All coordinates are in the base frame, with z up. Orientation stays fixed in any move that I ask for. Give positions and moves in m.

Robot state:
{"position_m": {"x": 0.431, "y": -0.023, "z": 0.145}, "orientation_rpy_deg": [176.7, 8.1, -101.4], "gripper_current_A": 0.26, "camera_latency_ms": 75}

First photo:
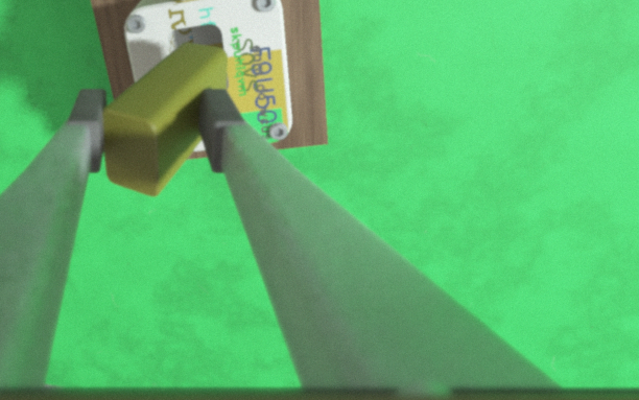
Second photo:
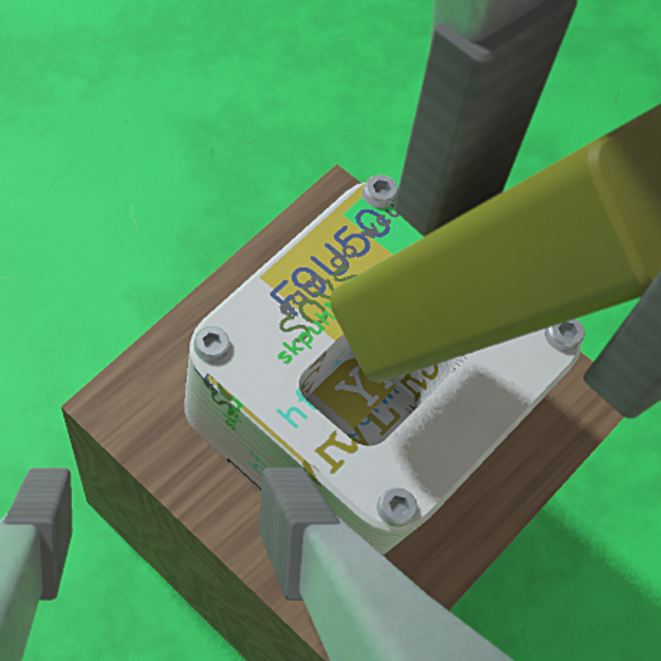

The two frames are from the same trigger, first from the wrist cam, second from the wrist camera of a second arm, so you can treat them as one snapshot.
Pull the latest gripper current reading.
0.26 A
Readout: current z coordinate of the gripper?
0.145
